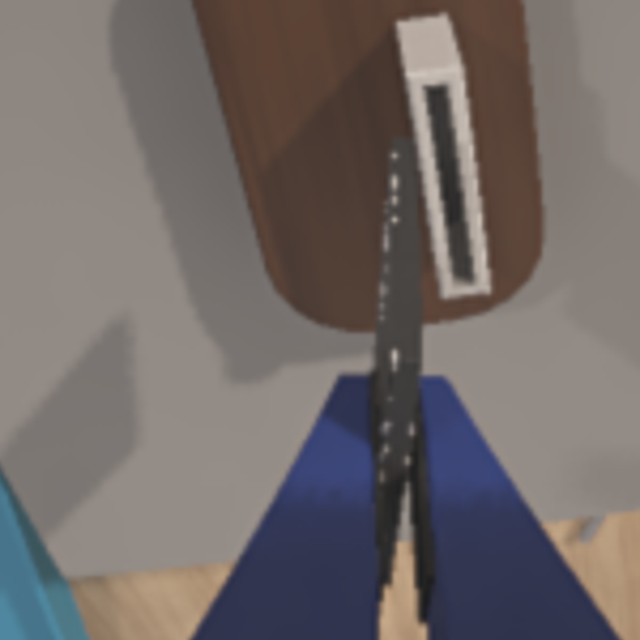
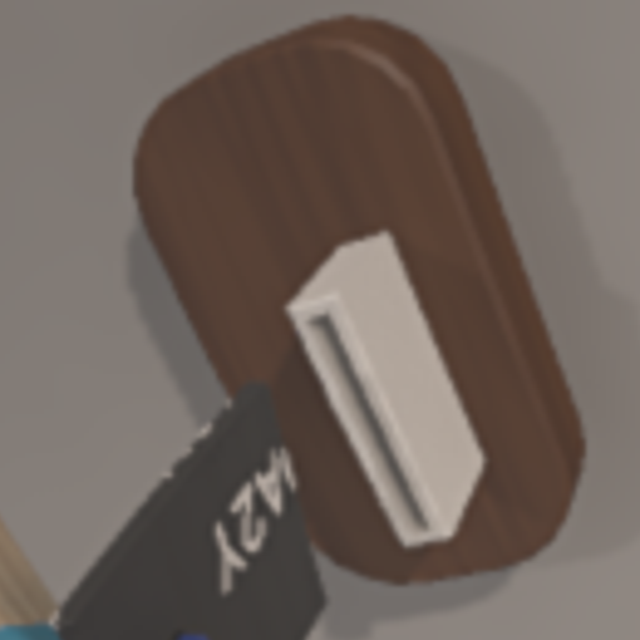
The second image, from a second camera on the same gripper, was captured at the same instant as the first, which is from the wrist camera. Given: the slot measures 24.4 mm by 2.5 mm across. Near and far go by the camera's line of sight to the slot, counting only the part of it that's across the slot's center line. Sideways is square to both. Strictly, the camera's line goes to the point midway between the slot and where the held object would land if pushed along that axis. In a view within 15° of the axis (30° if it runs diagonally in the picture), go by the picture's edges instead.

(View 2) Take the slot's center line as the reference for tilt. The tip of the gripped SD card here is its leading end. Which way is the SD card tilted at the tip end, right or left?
Right
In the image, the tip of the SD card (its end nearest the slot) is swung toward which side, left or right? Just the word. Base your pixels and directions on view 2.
right
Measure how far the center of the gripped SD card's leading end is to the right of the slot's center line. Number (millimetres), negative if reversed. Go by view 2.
-3.2
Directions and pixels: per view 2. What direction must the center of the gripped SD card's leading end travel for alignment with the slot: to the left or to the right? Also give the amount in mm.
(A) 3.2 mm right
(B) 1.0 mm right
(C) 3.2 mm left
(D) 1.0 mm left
A
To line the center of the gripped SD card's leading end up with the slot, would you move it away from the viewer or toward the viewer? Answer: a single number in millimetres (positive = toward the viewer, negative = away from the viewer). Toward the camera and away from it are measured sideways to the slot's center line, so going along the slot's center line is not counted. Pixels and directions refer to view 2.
5.7
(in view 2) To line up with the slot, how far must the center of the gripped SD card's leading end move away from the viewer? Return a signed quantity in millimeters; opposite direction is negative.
-5.7
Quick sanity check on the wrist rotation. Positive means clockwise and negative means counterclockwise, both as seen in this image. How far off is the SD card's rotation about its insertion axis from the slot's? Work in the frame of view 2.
13°
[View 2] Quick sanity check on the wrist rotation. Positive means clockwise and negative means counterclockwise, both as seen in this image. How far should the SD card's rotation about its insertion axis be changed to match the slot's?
-13°
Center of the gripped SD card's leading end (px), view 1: (393, 248)
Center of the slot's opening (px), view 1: (451, 191)
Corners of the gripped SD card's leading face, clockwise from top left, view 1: (392, 137), (415, 139), (394, 345), (374, 344)
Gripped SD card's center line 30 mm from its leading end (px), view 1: (392, 467)
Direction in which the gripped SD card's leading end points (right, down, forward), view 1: [0.07, -0.68, 0.73]
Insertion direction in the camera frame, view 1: [0.02, -0.69, 0.72]
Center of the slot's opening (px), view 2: (370, 429)
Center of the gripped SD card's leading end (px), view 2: (289, 496)
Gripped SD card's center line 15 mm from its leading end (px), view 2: (216, 601)
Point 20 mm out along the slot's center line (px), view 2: (292, 563)
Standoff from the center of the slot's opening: 7.3 mm
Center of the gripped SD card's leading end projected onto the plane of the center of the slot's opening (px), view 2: (316, 452)
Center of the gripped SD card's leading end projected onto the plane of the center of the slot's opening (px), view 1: (390, 208)
